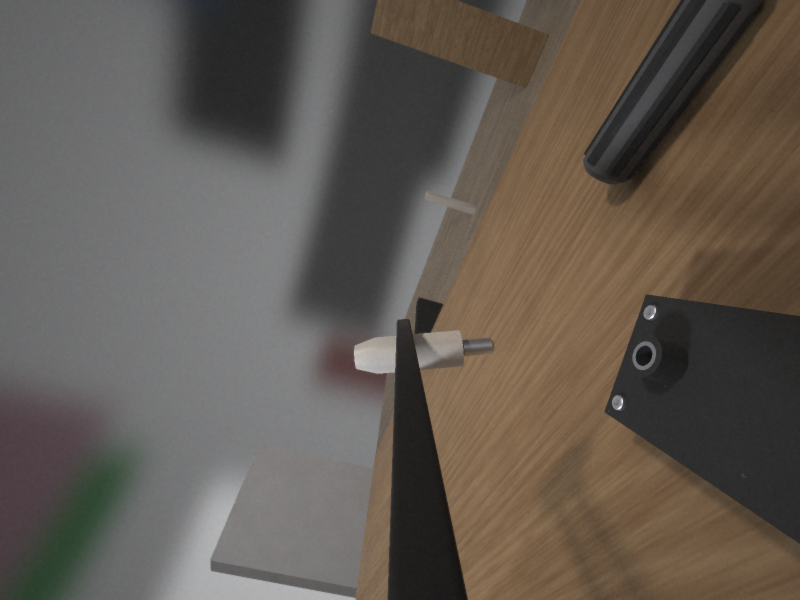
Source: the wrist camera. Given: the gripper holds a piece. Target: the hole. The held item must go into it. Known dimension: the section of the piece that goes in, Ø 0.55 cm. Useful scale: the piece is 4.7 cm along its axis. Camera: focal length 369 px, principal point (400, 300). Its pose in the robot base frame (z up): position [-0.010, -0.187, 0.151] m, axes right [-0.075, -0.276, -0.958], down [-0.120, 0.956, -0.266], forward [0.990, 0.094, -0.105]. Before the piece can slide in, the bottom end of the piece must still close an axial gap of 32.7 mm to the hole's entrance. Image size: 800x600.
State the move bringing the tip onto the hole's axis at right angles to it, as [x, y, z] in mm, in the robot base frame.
[-24.8, -12.1, 0.0]
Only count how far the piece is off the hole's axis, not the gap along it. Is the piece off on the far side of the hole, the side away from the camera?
Yes
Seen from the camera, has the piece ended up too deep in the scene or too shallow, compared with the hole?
Too deep
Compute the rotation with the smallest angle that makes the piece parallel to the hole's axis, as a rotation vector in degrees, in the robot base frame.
[21, -4, 0]
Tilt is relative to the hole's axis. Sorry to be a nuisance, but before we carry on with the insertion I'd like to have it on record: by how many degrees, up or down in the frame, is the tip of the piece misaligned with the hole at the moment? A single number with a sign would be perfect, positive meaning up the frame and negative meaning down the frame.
+20°
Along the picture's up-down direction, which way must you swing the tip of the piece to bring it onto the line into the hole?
Downward
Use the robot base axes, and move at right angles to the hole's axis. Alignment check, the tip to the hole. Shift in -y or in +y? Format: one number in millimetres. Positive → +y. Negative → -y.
-12
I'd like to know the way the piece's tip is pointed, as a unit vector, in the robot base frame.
[-0.07, -0.36, -0.93]
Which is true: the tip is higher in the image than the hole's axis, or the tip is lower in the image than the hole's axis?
Lower
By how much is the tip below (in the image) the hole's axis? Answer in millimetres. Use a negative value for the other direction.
9
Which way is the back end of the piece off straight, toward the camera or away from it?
Away from the camera, by 7°.
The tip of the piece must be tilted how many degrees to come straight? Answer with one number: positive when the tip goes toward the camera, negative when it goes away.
-7°
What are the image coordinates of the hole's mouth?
(643, 355)
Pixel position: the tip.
(492, 345)
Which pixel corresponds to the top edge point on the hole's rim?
(646, 345)
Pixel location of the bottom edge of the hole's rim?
(641, 365)
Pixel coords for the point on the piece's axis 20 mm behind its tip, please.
(434, 350)
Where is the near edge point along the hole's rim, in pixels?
(652, 357)
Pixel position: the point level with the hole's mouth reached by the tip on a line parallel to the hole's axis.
(580, 369)
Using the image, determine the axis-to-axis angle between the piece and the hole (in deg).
21
